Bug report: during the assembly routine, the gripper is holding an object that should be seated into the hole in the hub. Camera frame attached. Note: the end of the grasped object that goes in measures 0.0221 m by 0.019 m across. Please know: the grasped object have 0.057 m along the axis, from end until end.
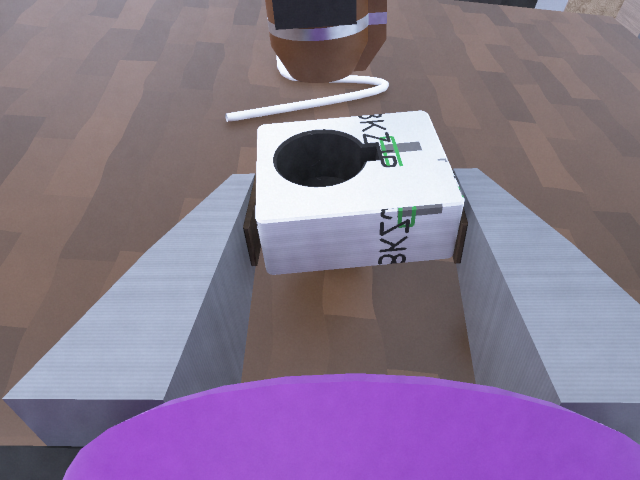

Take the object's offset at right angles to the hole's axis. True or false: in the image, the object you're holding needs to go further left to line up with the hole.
True
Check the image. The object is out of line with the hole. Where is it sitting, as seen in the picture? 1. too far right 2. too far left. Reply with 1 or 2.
1
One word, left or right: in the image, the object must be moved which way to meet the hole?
left
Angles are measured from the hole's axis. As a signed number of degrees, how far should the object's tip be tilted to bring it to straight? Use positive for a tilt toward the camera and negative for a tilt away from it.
-7°
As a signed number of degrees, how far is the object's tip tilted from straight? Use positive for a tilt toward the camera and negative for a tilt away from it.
+7°
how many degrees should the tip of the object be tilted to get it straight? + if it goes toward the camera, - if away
-7°
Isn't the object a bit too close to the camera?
No
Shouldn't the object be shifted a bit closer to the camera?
Yes
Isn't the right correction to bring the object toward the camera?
Yes
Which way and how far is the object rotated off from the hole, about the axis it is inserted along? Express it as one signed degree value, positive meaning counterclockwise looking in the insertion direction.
-4°
